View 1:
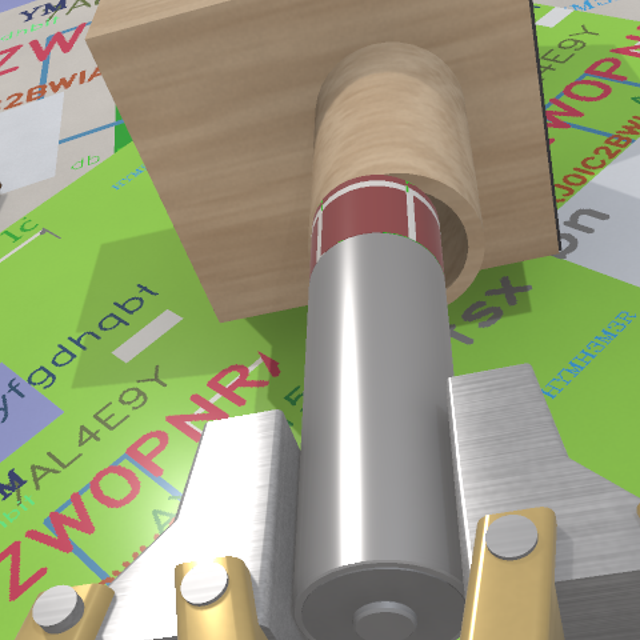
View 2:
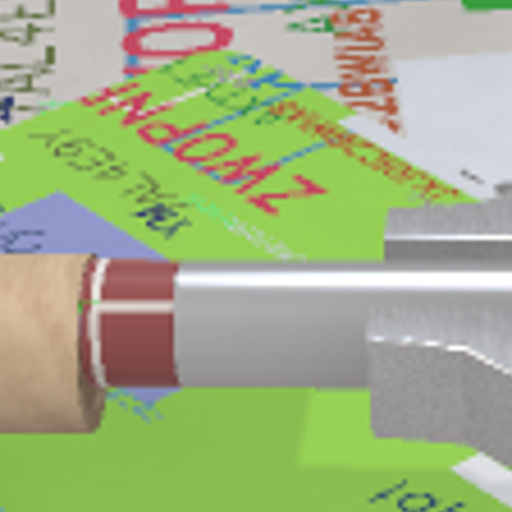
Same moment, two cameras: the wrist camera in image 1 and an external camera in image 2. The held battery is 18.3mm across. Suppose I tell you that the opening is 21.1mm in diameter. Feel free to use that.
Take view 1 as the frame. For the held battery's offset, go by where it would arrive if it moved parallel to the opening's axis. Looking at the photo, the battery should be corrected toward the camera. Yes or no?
No

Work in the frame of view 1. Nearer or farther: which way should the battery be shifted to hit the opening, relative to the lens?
Farther
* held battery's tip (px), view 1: (375, 229)
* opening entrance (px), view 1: (396, 251)
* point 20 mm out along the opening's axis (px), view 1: (400, 342)
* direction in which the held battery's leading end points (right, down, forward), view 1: [0.00, -0.76, 0.65]
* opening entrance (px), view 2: (93, 343)
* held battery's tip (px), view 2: (89, 323)
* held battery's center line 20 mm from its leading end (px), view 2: (226, 323)
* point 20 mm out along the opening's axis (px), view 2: (229, 343)
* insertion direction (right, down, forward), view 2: [-1.00, -0.01, 0.08]
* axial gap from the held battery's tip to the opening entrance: 0.2 mm
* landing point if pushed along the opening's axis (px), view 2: (88, 323)
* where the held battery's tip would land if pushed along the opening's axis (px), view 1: (375, 229)

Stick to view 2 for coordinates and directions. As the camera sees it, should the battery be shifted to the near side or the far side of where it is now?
the far side

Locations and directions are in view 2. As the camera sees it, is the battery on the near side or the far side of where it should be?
the near side
